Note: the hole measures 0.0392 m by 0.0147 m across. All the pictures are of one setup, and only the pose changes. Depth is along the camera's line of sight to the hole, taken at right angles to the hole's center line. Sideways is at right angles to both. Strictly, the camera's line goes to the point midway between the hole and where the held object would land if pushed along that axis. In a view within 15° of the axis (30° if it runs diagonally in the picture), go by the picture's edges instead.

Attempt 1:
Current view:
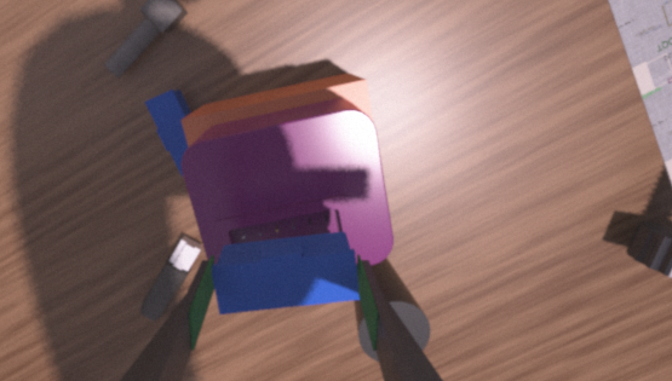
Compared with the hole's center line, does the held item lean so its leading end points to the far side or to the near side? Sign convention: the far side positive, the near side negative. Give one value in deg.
0
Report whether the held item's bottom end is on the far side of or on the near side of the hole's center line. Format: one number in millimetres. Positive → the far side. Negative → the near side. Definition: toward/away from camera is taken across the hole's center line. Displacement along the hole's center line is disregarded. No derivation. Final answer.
0
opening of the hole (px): (286, 238)

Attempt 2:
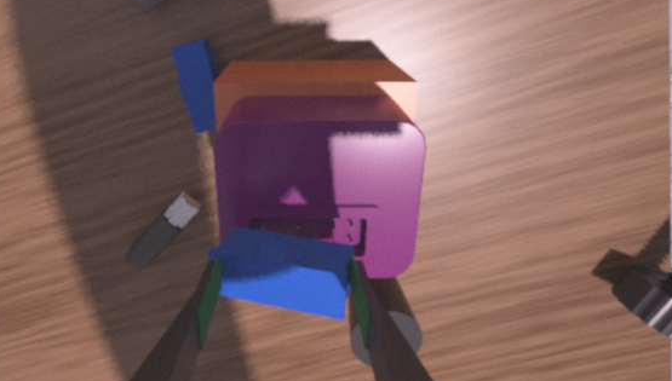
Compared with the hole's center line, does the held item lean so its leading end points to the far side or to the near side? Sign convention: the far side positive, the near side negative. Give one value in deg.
0
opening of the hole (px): (307, 237)

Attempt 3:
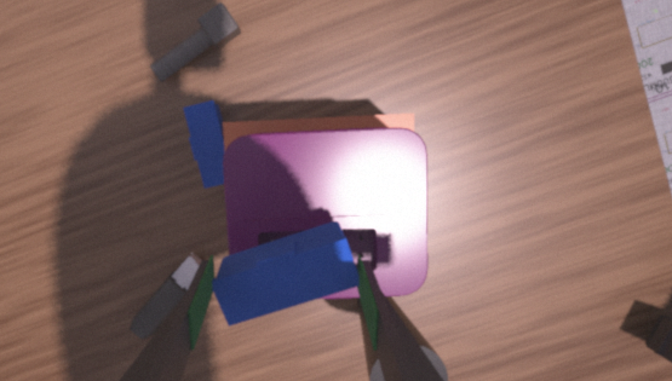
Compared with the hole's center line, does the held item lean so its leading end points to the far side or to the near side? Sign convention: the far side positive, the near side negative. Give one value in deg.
-9
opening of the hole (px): (317, 251)

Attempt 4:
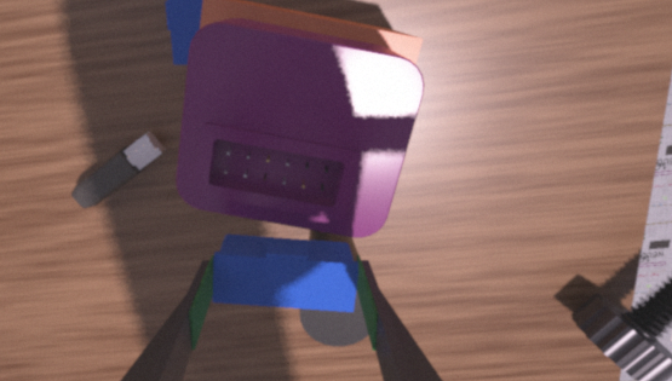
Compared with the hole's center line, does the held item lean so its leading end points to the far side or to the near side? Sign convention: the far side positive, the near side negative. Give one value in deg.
5
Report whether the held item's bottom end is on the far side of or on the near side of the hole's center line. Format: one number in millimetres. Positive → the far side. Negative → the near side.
27
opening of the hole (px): (275, 173)

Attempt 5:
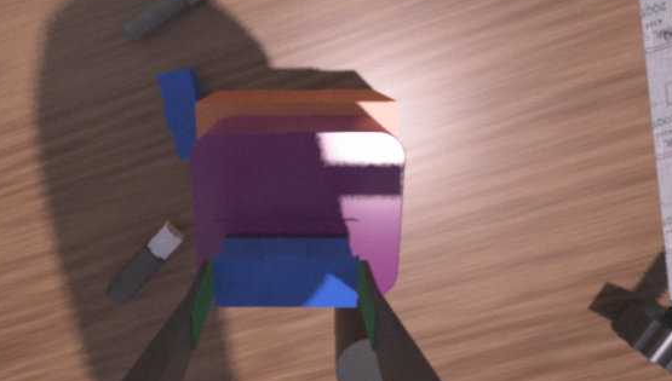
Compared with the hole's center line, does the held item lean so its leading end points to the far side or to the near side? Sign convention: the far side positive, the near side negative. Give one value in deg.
0
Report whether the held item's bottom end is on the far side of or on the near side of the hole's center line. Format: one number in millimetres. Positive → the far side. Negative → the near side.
0
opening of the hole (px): (286, 254)

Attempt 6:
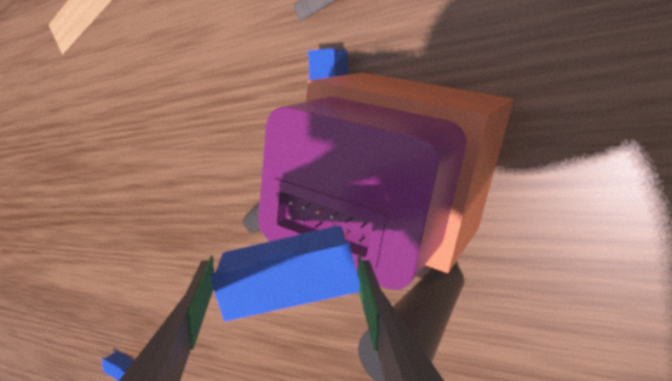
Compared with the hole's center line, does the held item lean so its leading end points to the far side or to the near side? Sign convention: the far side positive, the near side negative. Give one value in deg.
26
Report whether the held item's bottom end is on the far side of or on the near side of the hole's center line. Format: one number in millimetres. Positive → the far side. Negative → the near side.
-3
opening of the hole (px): (321, 223)

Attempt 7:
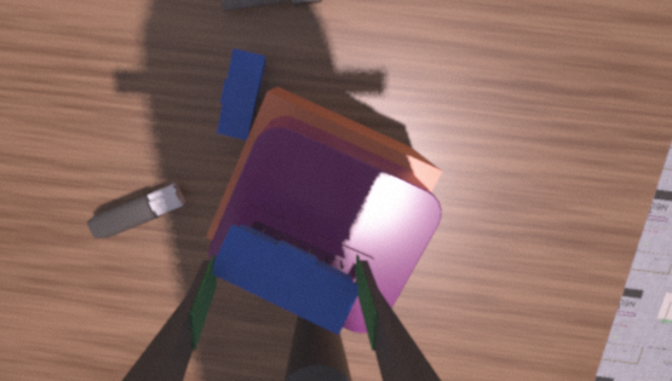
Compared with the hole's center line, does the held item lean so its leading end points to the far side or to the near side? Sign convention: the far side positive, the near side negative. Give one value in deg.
15
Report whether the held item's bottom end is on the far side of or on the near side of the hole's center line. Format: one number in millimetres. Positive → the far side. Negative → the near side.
-1
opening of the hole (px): (299, 261)

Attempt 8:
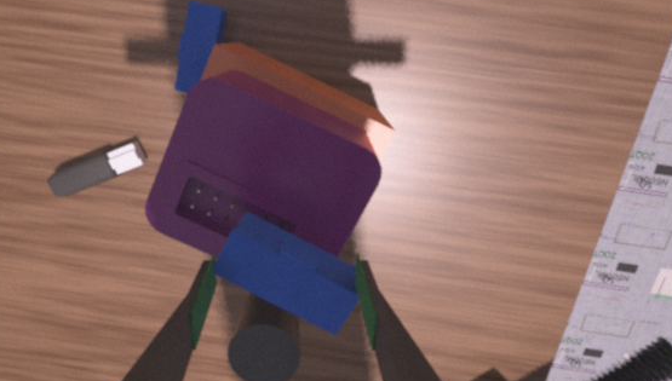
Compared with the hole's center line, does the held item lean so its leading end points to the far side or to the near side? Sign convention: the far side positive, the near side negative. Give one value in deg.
-2
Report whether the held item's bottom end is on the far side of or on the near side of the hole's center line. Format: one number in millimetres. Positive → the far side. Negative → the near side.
3
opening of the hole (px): (236, 219)
